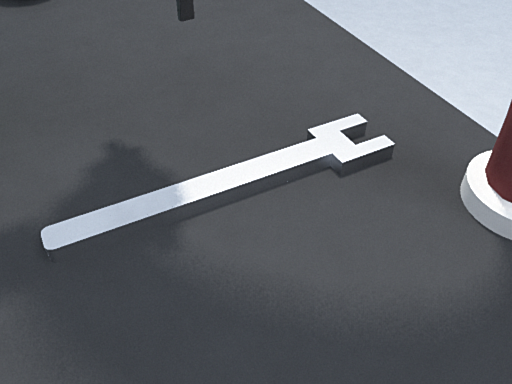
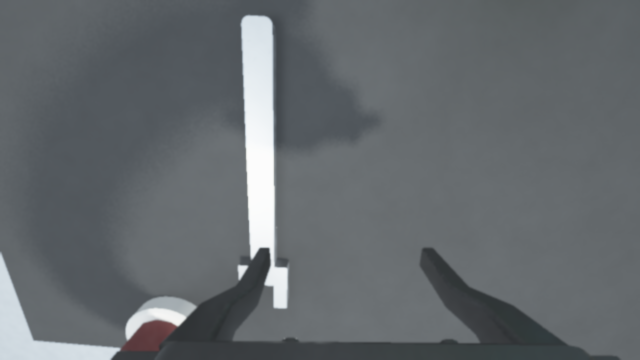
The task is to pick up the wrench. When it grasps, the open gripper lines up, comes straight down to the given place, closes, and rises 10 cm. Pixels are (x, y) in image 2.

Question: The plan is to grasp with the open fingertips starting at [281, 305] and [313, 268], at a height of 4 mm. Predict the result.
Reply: It slips out as the fingers close.
